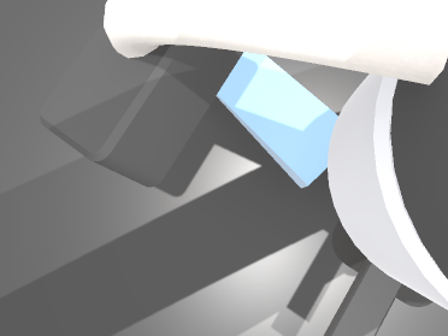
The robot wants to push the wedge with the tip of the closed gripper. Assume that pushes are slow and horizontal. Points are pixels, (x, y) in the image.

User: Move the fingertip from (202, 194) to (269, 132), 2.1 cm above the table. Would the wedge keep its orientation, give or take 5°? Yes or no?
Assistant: Yes
